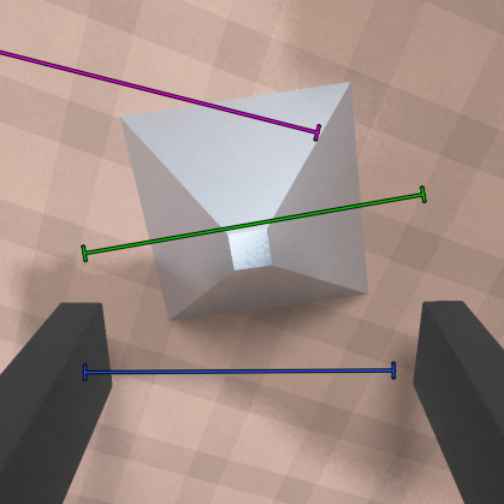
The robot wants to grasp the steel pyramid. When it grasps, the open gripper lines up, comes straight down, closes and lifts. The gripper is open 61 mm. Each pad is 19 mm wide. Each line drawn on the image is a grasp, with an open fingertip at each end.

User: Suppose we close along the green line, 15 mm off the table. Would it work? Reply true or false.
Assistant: false
